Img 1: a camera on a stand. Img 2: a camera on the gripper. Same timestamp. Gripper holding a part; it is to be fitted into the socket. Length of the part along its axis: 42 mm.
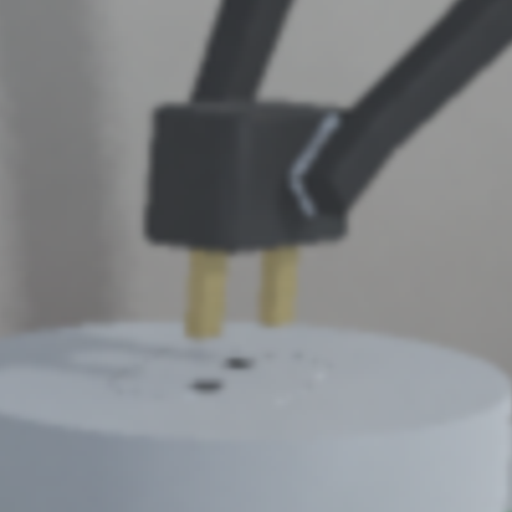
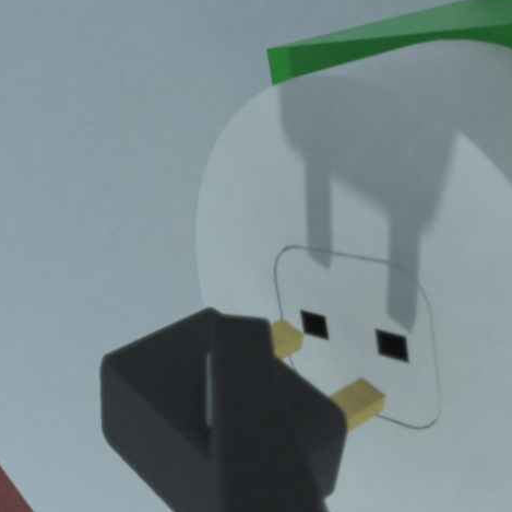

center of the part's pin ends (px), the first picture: (239, 331)
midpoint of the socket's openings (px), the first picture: (222, 374)
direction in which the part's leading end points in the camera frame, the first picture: [-0.06, 1.00, -0.07]
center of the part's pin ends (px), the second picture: (332, 361)
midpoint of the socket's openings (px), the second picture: (351, 334)
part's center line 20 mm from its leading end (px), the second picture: (257, 404)
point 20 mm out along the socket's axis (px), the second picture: (278, 373)
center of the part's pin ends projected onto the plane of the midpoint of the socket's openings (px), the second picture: (359, 346)
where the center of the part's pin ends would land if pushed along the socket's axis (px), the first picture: (237, 373)
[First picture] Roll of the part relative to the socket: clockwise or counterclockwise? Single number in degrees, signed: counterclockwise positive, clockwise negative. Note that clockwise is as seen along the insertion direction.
-23
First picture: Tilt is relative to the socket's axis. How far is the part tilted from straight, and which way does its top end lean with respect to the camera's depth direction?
2 degrees, top end away from the camera
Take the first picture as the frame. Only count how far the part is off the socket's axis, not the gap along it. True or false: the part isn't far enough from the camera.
False
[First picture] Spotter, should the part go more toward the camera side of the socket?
Yes
